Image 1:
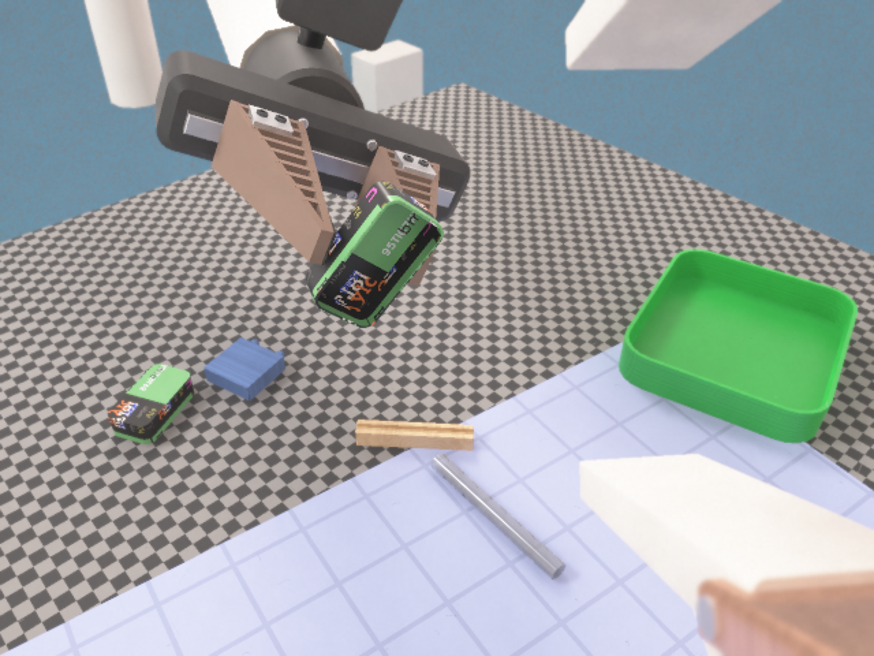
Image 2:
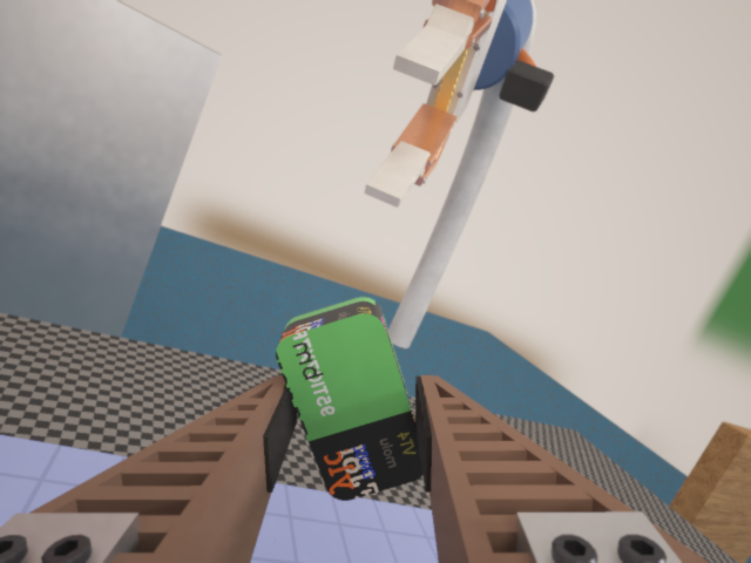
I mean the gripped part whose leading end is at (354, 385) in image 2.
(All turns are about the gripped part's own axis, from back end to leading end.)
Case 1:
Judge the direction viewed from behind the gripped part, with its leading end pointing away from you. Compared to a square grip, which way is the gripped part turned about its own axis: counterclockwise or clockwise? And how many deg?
16 degrees counterclockwise

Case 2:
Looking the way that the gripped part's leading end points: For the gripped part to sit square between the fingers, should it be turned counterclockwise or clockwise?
clockwise
